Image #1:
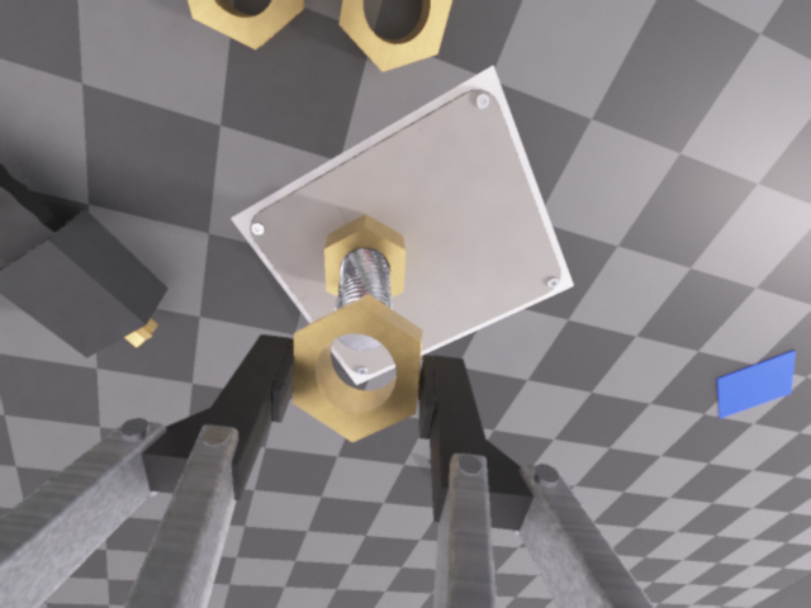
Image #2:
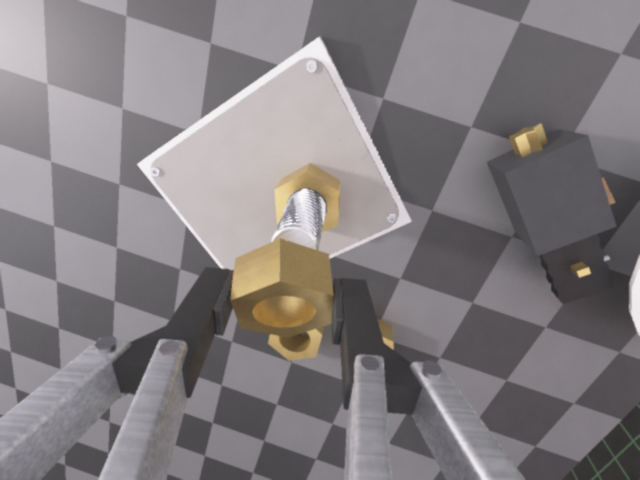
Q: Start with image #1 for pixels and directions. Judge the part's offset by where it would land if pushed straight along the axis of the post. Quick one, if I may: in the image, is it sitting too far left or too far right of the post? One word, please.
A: right
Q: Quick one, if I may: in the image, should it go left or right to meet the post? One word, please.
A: left
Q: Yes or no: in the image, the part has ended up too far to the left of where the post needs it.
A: No
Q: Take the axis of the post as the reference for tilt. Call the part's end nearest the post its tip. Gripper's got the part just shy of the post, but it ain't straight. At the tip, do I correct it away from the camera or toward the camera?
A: Toward
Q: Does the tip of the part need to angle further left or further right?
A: Further left
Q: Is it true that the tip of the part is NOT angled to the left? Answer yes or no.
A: yes
